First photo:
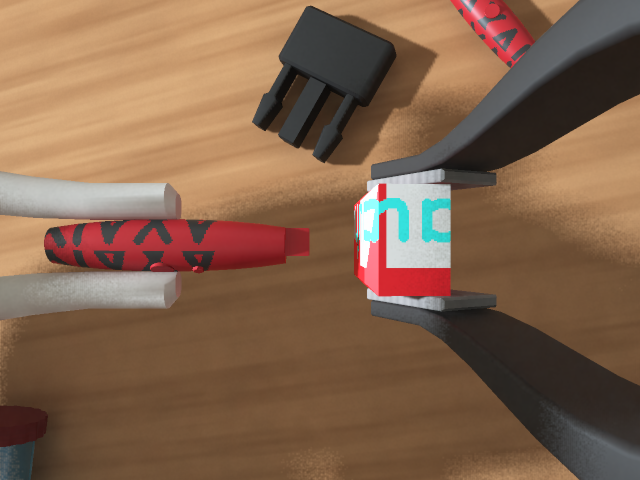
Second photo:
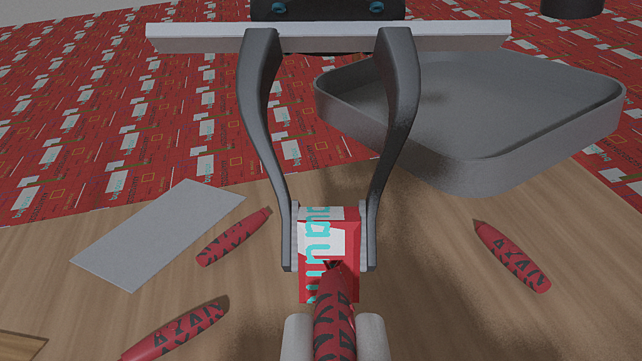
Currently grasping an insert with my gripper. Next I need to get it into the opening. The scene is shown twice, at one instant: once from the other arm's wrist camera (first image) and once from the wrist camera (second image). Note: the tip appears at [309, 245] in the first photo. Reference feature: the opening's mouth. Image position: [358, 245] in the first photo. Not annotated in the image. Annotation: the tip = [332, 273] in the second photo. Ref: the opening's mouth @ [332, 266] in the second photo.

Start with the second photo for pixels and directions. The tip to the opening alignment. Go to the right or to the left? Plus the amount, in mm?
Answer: 0 mm
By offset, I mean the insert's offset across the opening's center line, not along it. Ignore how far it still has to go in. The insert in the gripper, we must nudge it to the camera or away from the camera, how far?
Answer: Away from the camera, 3 mm.
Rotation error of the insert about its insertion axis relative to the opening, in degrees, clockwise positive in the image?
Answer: -25
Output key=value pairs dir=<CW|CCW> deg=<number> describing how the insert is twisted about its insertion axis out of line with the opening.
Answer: dir=CCW deg=25
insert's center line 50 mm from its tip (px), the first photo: [68, 245]
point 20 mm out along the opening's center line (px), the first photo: [265, 245]
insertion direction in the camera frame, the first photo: [1.00, 0.00, 0.01]
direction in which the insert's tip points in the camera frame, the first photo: [1.00, 0.00, 0.01]
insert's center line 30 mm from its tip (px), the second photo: [334, 331]
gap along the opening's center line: 11 mm
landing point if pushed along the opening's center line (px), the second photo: [332, 257]
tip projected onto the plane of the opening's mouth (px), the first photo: [359, 245]
